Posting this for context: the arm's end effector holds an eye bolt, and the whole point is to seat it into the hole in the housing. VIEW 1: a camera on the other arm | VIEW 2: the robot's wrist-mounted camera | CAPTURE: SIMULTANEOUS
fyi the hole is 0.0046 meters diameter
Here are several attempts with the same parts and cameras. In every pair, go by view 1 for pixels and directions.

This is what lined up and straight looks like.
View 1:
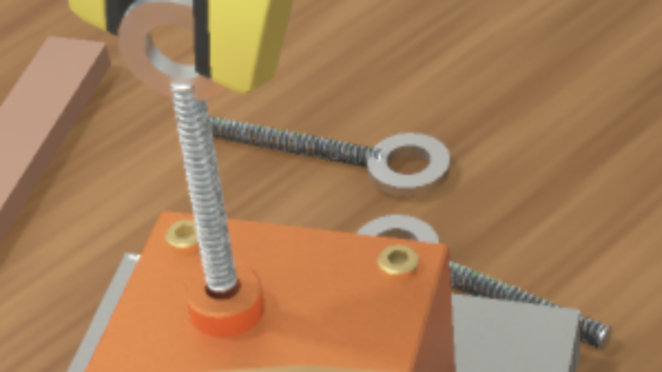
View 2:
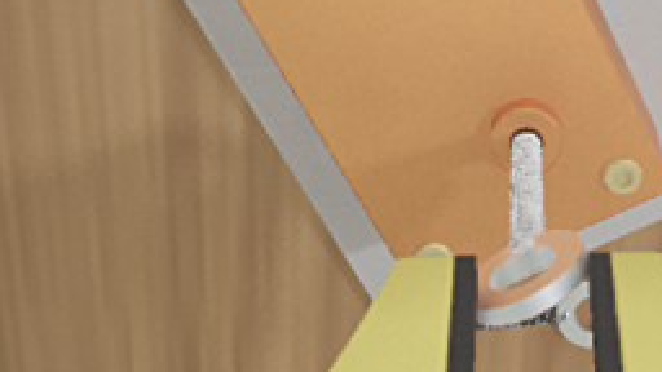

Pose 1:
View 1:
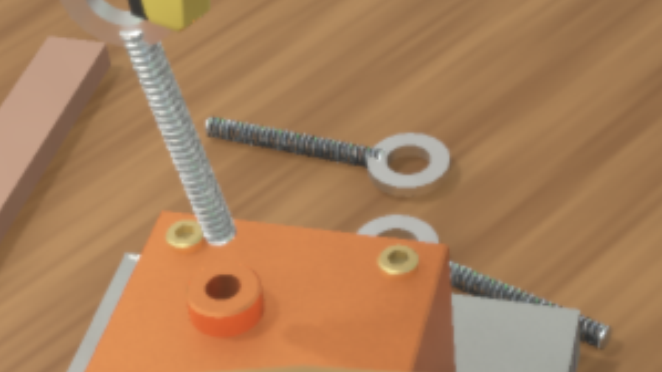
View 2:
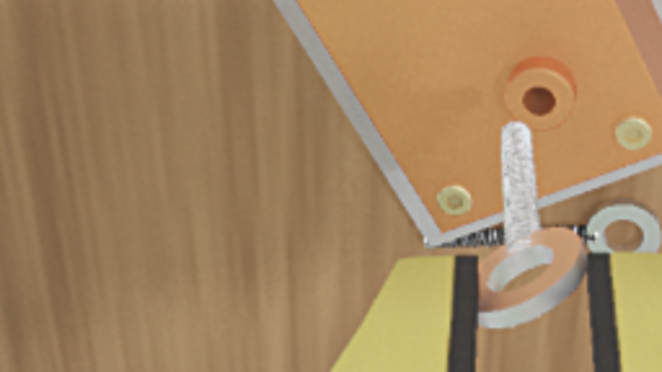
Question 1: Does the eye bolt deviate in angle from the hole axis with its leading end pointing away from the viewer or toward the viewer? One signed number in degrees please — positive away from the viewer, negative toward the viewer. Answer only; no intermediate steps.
-2
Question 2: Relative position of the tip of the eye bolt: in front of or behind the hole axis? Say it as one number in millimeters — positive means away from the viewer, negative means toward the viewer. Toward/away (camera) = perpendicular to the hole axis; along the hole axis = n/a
-1.9
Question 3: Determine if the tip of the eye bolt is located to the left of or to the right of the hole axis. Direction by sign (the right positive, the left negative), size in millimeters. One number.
+1.0
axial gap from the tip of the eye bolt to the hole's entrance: 10.5 mm

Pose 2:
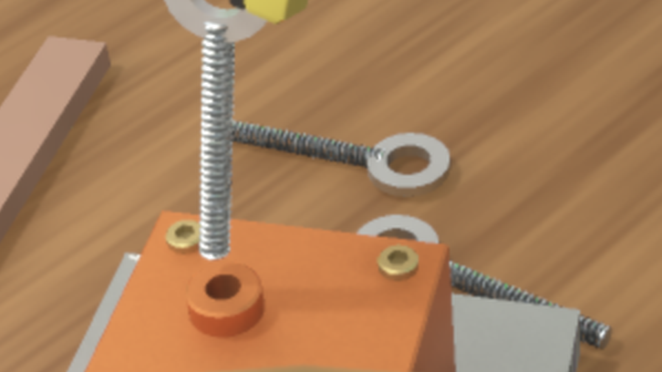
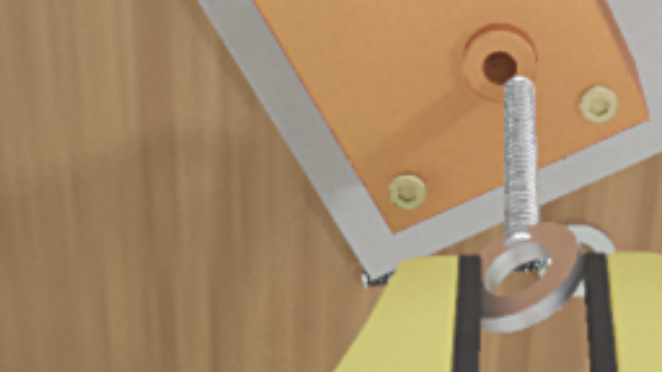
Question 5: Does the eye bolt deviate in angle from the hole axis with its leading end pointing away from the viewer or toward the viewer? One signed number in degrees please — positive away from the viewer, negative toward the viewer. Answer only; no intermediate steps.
-9
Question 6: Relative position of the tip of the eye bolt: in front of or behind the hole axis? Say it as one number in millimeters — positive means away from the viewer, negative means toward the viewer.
+3.1
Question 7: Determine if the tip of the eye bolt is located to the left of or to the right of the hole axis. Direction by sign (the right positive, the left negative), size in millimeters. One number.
-0.2
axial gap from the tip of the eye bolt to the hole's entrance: 3.3 mm
